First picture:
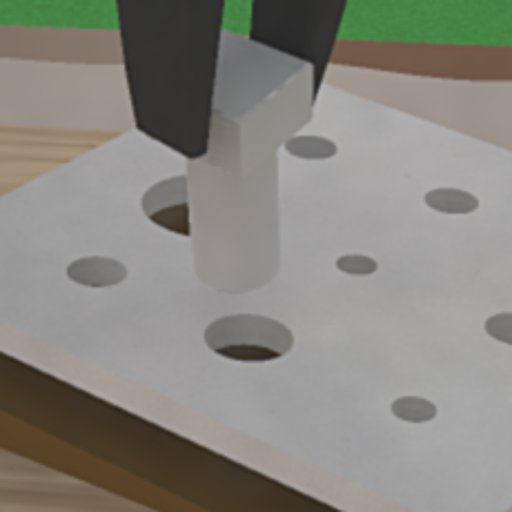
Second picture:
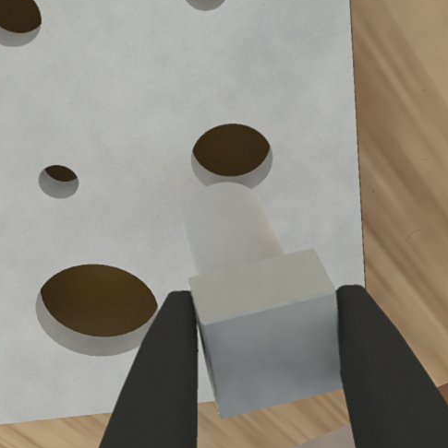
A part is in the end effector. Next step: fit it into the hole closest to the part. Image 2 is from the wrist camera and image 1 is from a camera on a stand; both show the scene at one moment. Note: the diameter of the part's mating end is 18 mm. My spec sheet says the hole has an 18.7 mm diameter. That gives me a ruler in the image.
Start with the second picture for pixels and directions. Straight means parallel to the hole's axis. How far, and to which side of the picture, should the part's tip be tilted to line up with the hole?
10° to the right

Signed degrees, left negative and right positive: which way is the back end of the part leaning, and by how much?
+10°

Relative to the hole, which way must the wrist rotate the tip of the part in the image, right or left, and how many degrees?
Right, 10 degrees

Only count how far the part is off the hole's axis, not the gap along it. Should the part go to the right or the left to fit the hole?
It should go to the right.

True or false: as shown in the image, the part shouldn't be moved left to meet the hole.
True

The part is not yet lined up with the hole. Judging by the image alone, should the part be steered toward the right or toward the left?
Toward the right

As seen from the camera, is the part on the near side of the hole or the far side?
far

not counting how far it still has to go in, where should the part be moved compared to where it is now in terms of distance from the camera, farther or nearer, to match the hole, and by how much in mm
nearer, 7 mm

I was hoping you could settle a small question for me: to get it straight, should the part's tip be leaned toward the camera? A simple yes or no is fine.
Yes
